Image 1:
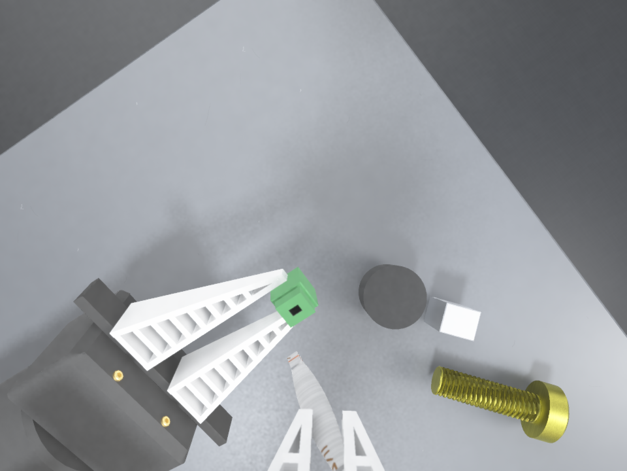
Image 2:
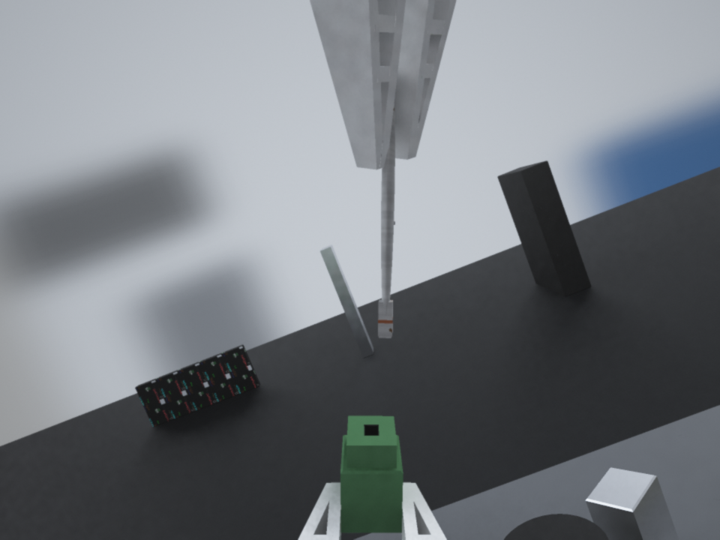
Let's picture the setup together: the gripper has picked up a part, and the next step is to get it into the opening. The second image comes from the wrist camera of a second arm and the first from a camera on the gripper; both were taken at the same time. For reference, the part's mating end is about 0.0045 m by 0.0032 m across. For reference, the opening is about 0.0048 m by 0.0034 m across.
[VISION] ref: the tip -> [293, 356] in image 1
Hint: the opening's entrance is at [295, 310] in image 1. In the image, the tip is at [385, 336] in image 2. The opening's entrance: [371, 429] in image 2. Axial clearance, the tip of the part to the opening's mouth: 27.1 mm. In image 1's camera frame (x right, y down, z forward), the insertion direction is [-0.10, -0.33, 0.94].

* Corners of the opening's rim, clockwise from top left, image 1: [288, 310], [297, 304], [302, 310], [293, 316]
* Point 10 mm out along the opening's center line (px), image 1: [296, 322]
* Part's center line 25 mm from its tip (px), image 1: [309, 393]
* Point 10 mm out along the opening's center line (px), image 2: [371, 393]
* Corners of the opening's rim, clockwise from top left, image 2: [364, 424], [377, 424], [378, 435], [364, 435]
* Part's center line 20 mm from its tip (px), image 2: [386, 249]
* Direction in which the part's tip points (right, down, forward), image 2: [-0.02, 1.00, 0.06]
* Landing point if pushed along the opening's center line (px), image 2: [383, 440]
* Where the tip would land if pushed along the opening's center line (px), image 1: [290, 320]
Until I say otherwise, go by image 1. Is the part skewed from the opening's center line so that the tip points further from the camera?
Yes
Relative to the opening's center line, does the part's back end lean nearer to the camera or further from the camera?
Nearer
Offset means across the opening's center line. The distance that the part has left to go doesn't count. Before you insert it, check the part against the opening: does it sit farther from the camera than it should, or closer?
Farther
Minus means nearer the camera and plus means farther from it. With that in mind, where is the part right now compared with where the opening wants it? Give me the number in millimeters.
+4.9 mm
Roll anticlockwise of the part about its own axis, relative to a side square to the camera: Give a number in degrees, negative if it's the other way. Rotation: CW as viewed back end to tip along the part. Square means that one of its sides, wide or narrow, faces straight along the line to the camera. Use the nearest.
10
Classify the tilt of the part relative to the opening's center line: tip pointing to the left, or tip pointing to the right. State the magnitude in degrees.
10° left
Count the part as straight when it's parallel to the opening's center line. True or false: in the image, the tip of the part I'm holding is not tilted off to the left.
False
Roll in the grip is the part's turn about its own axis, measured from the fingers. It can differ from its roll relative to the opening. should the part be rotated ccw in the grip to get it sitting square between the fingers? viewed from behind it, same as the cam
no
